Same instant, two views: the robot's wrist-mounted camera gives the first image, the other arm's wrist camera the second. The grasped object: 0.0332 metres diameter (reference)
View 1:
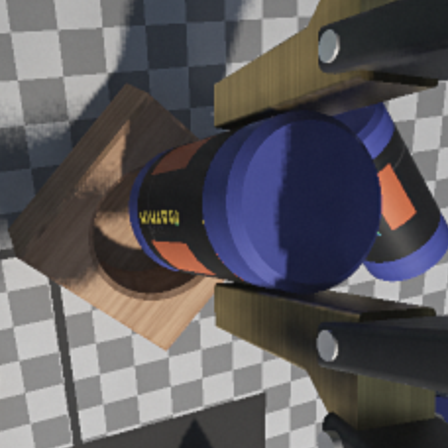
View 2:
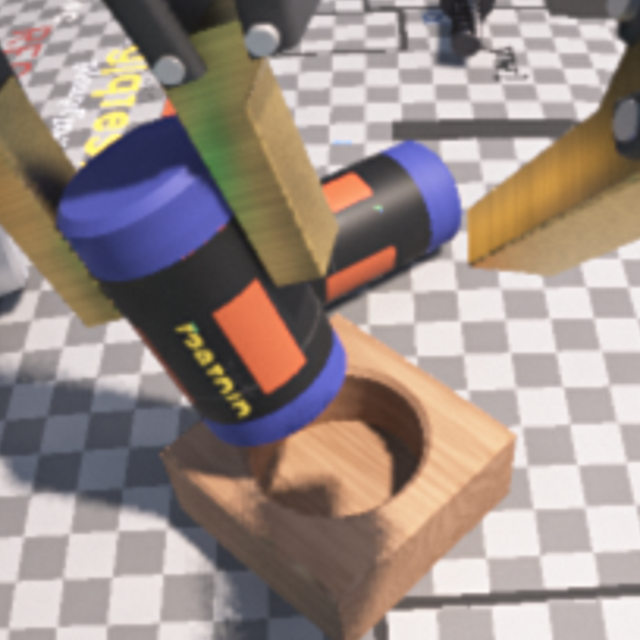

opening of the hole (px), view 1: (161, 233)
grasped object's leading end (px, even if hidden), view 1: (186, 209)
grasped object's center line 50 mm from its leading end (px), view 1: (281, 204)
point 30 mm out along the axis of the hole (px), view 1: (198, 273)
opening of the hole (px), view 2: (335, 437)
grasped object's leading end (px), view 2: (278, 389)
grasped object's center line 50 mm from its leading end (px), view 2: (163, 213)
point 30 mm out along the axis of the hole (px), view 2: (324, 345)
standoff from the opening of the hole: 14 mm
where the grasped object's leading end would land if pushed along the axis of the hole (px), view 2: (285, 428)
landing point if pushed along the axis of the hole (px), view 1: (170, 195)
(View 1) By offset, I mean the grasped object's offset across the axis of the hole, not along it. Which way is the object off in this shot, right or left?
It's off to the right.
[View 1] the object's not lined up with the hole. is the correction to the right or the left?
to the left
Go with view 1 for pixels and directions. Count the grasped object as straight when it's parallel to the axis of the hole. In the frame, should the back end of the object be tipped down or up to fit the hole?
down
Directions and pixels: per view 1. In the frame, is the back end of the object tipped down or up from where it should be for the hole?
up
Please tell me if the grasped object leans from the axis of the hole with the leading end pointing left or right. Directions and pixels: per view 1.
left
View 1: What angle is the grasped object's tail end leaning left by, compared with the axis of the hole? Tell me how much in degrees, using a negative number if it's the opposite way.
-3
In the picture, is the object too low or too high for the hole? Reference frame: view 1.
It's too high in the picture.
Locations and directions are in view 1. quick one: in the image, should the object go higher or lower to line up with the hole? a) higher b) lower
b
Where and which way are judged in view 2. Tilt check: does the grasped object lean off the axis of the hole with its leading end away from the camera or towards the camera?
towards
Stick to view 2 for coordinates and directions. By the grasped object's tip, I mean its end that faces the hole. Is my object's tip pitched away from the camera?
No.
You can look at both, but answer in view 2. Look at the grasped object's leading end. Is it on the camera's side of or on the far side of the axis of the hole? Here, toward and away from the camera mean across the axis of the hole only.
far side
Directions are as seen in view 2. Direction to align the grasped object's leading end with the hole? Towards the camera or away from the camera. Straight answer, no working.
towards
